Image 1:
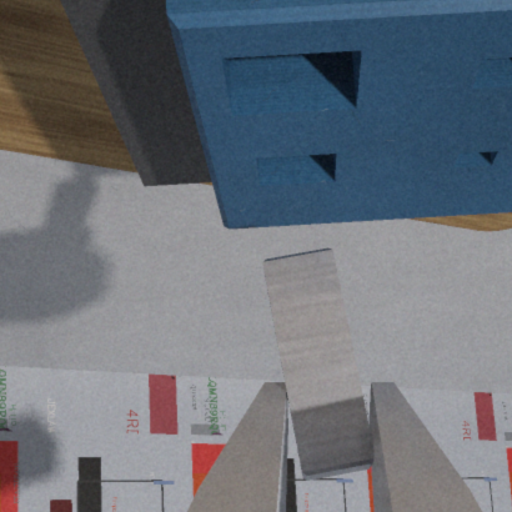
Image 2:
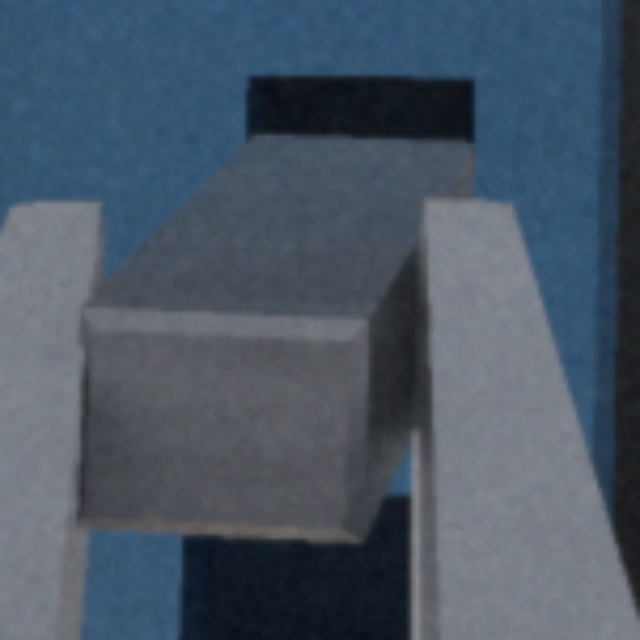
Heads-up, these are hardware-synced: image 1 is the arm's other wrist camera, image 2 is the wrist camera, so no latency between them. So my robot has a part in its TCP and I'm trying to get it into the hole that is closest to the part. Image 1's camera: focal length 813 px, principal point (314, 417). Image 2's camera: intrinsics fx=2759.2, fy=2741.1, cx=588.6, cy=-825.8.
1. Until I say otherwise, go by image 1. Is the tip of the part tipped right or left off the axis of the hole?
Left
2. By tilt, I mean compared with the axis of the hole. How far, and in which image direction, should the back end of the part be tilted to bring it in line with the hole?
7° to the left
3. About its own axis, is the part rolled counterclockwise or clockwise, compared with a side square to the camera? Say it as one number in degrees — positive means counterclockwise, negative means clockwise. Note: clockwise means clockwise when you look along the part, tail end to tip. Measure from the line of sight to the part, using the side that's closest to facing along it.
-3
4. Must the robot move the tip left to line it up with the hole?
No
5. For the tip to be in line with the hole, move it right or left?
Right
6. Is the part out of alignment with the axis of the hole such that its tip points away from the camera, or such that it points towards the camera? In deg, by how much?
0°
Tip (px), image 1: (297, 261)
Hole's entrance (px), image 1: (296, 170)
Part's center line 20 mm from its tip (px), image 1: (319, 374)
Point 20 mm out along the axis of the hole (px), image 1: (304, 280)
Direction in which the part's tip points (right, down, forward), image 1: [-0.19, -0.96, 0.18]
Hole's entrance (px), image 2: (359, 165)
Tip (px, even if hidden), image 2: (364, 218)
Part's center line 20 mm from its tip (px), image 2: (294, 318)
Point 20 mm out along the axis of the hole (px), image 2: (344, 244)
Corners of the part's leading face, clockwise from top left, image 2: (269, 145), (464, 152), (461, 293), (264, 284)
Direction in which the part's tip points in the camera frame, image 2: [0.08, 0.15, 0.99]
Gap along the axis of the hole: 16 mm
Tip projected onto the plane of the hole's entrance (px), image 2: (374, 156)
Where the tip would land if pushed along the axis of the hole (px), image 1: (291, 172)
